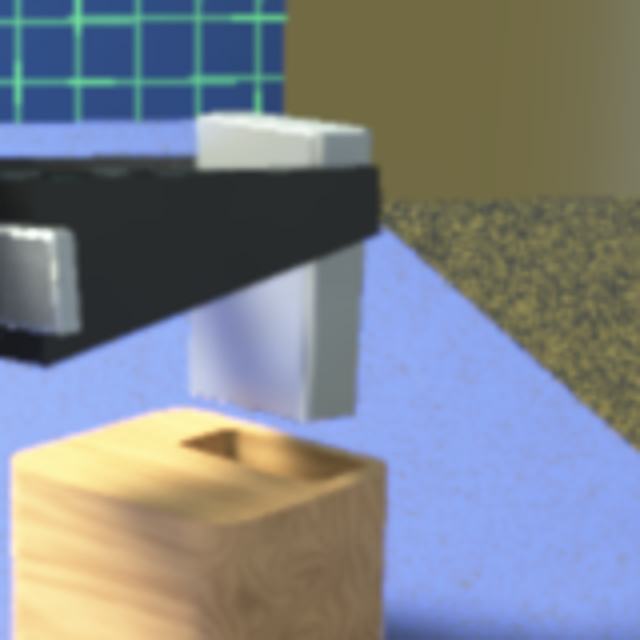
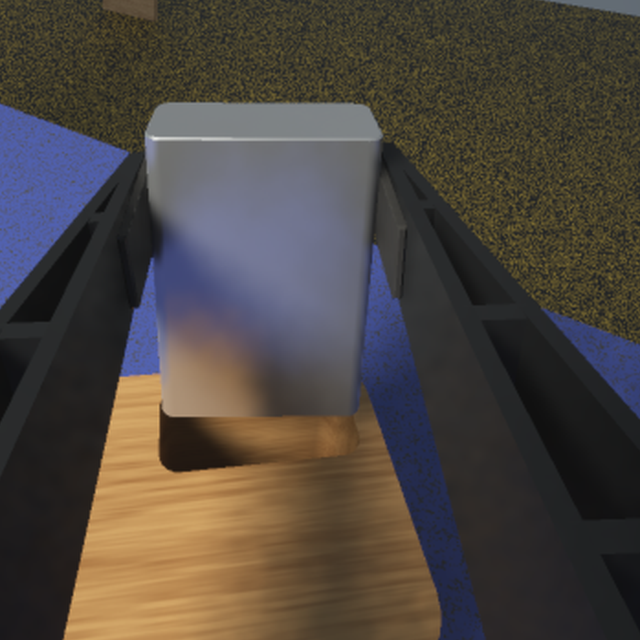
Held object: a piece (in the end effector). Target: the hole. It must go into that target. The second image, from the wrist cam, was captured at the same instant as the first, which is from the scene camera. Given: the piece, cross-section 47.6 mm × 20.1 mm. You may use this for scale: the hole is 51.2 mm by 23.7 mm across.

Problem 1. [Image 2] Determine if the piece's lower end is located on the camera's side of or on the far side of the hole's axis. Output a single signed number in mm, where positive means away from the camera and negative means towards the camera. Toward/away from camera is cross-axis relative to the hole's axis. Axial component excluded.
-0.3

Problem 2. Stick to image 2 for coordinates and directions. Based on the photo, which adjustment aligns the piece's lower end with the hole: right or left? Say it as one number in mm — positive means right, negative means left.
-0.1

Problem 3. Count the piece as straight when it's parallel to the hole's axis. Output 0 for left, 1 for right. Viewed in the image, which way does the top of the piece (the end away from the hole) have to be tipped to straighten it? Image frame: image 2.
1

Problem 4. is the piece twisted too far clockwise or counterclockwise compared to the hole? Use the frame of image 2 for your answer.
clockwise

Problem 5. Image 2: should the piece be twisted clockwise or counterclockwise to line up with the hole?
counterclockwise

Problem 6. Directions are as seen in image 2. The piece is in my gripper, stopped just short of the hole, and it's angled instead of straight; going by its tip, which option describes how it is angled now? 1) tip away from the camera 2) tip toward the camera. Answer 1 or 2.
2

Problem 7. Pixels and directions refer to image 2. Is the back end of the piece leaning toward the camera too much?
No
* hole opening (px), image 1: (271, 454)
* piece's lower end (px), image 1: (271, 403)
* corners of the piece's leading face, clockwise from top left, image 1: (185, 391), (240, 385), (359, 415), (304, 423)
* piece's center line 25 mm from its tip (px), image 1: (275, 308)
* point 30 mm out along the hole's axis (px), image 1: (273, 343)
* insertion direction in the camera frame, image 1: [-0.01, 0.94, 0.34]
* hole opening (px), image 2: (257, 420)
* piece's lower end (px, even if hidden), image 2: (260, 384)
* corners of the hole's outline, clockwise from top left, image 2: (159, 390), (340, 375), (364, 452), (158, 474)
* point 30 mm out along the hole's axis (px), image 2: (264, 336)
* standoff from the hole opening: 13.8 mm
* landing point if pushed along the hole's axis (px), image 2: (258, 421)
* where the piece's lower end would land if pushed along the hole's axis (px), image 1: (270, 454)

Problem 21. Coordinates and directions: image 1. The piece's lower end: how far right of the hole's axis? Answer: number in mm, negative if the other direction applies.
-0.2

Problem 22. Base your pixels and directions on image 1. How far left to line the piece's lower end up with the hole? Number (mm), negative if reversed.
-0.2
